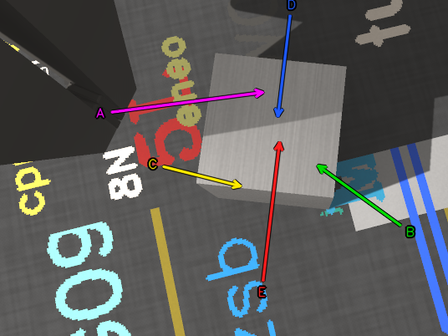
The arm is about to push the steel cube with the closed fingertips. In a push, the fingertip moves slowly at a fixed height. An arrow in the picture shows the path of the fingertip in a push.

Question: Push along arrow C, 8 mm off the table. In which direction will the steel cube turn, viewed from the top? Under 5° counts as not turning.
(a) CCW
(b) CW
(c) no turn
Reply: a

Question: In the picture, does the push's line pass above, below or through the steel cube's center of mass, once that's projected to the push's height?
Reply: Below it

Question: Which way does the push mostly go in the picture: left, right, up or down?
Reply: right
